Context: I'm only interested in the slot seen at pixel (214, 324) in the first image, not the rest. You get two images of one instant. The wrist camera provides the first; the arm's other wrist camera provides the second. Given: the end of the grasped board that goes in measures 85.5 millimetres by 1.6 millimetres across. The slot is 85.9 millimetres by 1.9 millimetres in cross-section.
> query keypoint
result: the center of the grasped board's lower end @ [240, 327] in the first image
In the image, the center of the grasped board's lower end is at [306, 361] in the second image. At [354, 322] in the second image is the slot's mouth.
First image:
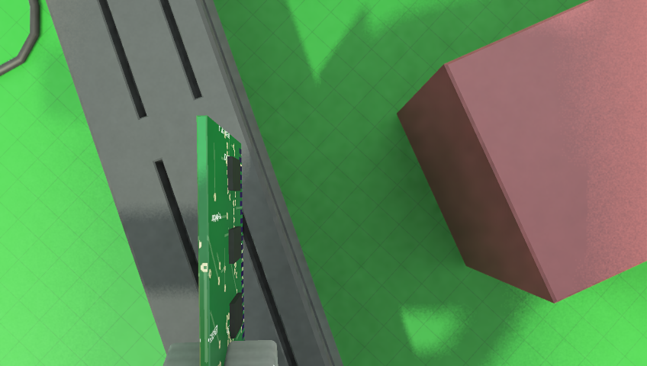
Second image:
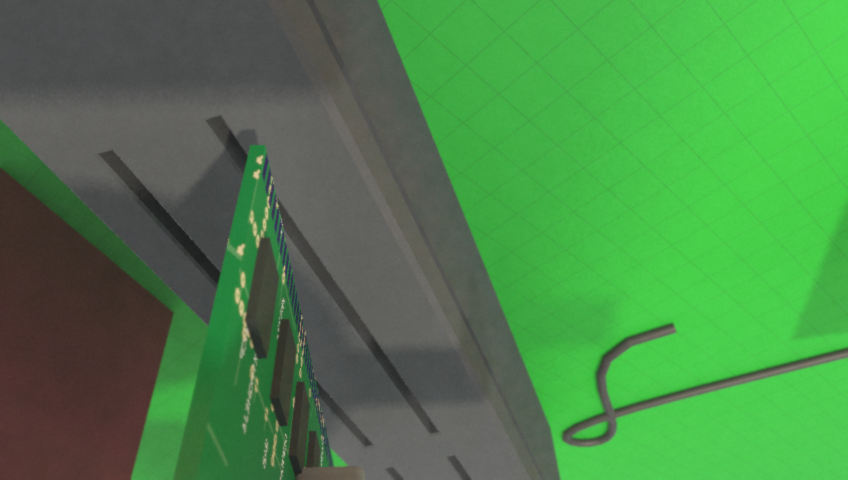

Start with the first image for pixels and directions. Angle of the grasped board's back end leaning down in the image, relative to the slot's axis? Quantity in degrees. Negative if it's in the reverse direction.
0
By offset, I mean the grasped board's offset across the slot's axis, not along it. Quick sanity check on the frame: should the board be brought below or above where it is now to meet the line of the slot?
Below
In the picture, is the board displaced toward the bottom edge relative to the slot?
No
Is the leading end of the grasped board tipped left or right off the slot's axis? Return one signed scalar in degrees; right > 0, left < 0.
-1
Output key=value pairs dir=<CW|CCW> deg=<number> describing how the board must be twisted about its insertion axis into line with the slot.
dir=CCW deg=19
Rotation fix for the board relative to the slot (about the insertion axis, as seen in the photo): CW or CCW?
CCW
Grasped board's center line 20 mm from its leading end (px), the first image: [226, 356]
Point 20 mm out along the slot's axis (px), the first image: [194, 350]
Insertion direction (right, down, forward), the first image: [-0.01, 0.05, 1.00]
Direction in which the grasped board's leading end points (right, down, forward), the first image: [-0.03, 0.04, 1.00]
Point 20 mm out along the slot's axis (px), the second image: [351, 437]
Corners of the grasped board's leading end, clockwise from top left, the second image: [254, 158], [268, 158], [335, 472], [327, 472]
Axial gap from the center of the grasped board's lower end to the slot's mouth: 7 mm
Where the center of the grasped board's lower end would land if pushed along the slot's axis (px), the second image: [309, 326]
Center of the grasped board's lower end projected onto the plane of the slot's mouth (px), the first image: [245, 320]
